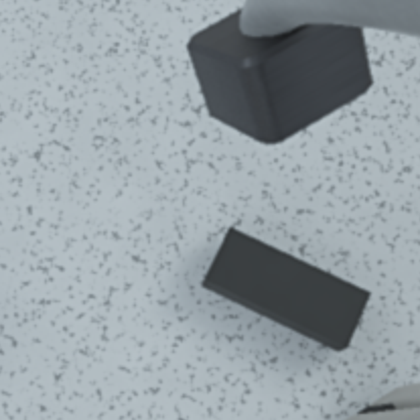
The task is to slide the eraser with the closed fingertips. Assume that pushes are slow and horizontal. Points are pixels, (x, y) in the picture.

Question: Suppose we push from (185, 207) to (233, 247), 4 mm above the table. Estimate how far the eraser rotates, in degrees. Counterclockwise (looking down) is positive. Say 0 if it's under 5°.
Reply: 0
